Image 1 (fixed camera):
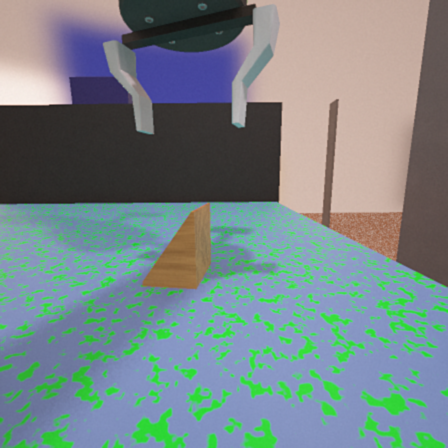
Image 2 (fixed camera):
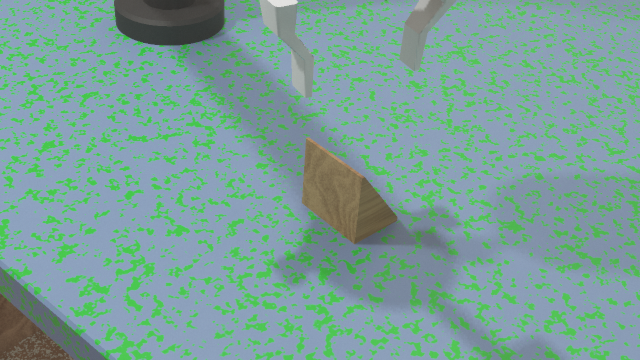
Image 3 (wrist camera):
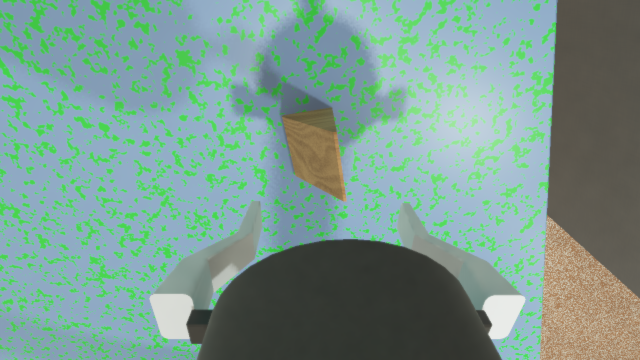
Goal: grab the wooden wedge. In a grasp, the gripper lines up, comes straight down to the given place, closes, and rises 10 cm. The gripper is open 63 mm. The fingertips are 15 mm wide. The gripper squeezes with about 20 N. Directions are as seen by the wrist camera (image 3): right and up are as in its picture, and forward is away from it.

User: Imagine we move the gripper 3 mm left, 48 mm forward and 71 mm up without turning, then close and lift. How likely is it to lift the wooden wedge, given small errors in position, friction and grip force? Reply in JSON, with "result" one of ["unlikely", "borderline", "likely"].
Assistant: {"result": "unlikely"}

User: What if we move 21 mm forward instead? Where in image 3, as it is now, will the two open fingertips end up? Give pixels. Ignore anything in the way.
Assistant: (269, 209) and (388, 211)

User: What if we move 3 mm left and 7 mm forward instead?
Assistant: (258, 212) and (389, 214)

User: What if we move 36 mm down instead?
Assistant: (261, 292) and (398, 293)

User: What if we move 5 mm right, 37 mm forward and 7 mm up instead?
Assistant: (281, 195) and (390, 197)
